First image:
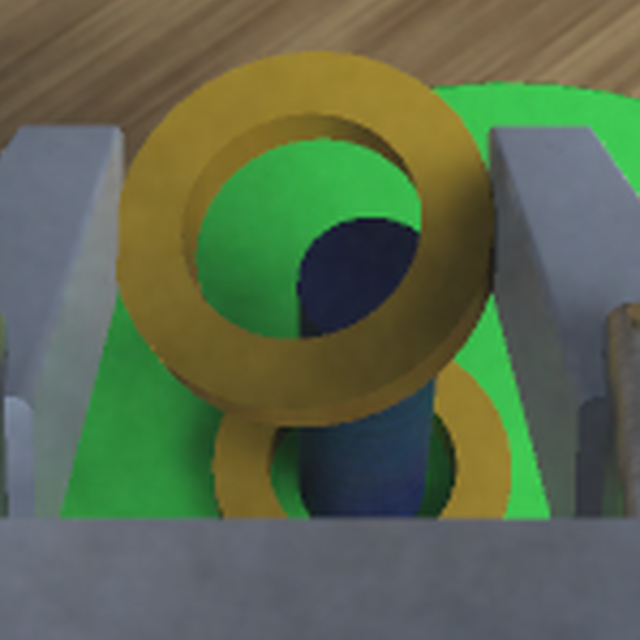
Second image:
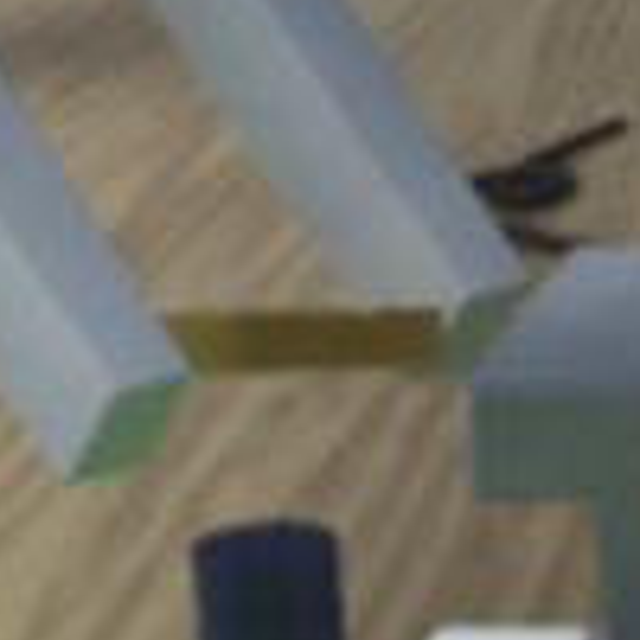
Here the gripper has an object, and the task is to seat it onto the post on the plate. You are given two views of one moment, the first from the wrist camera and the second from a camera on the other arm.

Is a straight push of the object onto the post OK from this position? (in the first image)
Not yet. Tilt the object's tail end 10.2° right and 9.0° away from the camera, pivoting on its lower end. Move the object 4.8 mm right and 4.3 mm away from the camera. Then push it straight on.
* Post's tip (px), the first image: [372, 280]
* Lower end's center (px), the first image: [312, 247]
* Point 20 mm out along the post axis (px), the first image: [379, 147]
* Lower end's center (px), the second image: [268, 369]
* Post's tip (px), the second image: [263, 542]
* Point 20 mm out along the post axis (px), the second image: [245, 298]
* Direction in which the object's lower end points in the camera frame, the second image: [0.00, 0.99, 0.10]
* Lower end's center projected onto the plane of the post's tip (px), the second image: [279, 518]
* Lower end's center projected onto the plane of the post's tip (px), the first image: [311, 325]
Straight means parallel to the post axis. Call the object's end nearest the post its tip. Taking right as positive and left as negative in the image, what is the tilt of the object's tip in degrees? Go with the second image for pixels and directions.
-3.1°
